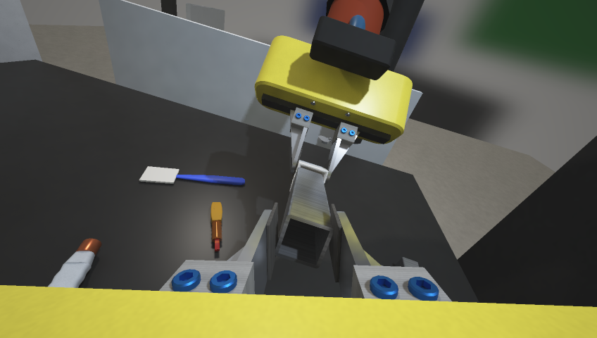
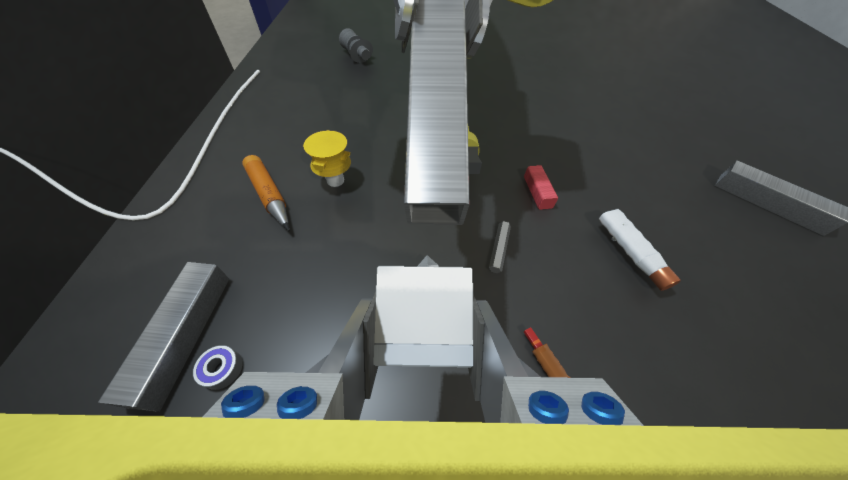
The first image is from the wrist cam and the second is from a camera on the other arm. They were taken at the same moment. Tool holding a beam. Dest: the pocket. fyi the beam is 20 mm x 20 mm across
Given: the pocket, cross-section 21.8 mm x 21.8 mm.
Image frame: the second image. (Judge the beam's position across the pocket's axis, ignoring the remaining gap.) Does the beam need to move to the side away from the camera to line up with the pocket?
Yes

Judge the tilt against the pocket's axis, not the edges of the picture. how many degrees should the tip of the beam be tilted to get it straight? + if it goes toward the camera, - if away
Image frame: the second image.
-7.0°

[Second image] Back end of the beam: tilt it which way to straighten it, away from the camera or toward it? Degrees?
Toward the camera, 7.0°

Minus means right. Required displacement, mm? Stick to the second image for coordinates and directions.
3.4 mm

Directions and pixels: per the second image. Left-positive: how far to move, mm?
3.4 mm

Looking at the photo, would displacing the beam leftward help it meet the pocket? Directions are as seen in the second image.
Yes
